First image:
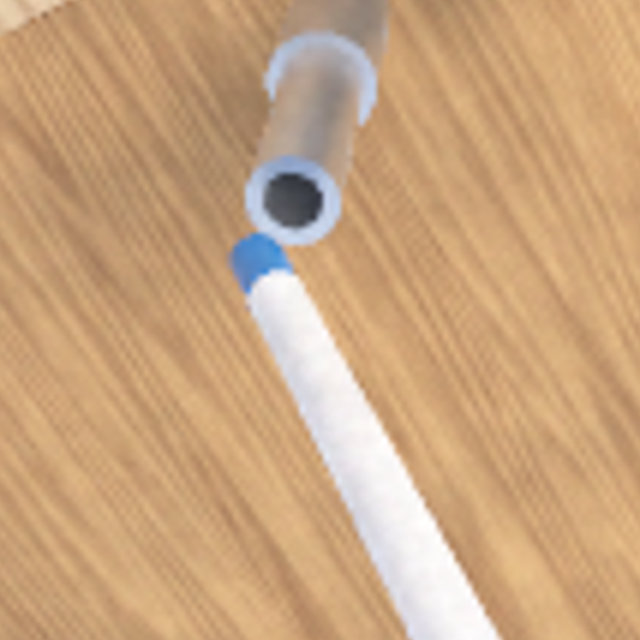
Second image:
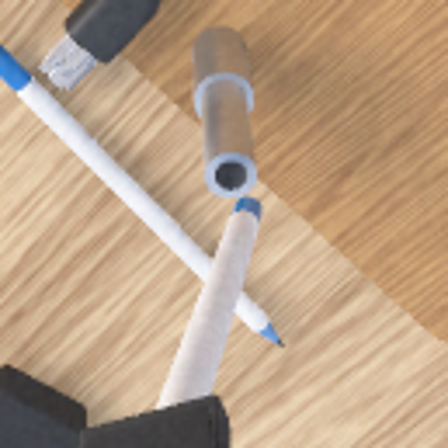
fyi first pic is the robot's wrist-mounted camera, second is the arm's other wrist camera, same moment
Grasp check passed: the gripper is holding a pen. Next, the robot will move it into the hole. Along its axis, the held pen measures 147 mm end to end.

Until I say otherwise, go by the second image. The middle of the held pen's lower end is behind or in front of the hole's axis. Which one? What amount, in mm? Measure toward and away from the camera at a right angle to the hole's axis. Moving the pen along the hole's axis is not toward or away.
Behind, 3 mm
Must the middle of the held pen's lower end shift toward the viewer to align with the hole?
Yes
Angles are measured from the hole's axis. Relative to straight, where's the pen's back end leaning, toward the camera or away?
It's leaning toward the camera.
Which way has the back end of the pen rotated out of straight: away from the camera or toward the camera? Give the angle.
Toward the camera, 17°
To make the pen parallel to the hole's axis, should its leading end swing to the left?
Yes
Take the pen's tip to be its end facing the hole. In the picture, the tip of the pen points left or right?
right
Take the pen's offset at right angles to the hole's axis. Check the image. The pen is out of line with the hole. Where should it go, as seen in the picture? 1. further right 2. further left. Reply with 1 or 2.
2
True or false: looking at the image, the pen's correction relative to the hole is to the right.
False
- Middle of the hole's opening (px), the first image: (292, 201)
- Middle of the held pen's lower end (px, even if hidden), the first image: (255, 257)
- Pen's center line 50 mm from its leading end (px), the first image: (337, 414)
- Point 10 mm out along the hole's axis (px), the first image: (285, 231)
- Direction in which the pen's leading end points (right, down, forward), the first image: [-0.32, -0.47, 0.83]
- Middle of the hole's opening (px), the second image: (231, 175)
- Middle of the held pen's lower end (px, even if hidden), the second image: (248, 209)
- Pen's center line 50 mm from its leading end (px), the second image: (228, 270)
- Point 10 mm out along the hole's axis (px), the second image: (232, 195)
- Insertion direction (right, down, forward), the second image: [0.00, -0.53, 0.85]
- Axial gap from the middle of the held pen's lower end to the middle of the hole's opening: 12 mm
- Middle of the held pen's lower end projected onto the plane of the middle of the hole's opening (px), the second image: (245, 185)
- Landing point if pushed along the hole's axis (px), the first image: (266, 219)
